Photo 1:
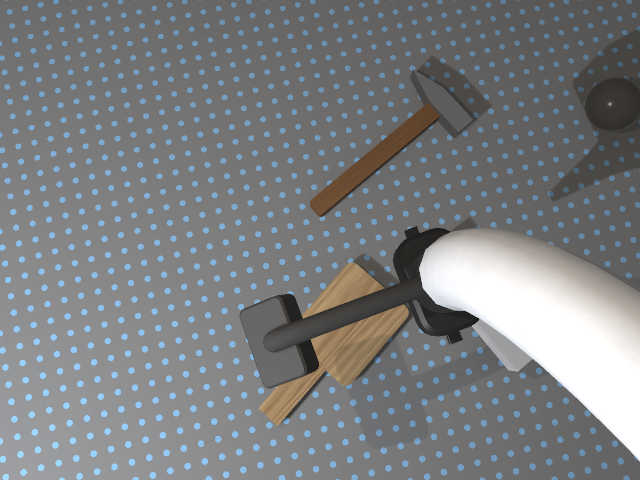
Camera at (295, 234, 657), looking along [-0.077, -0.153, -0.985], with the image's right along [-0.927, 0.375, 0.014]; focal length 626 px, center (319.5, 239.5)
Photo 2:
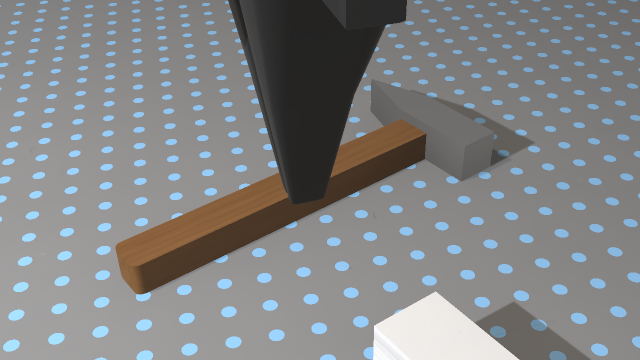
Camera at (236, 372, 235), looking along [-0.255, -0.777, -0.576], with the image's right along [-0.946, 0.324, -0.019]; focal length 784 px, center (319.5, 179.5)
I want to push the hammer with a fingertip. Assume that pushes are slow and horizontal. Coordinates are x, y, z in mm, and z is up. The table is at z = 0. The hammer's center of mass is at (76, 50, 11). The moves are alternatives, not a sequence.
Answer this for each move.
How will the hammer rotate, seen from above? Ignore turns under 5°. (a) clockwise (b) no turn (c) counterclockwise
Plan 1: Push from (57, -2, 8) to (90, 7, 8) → c
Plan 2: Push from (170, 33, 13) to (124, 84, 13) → c
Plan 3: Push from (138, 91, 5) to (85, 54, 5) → a
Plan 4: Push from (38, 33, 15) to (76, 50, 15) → b
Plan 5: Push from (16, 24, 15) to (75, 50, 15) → b
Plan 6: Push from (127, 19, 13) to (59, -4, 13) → a
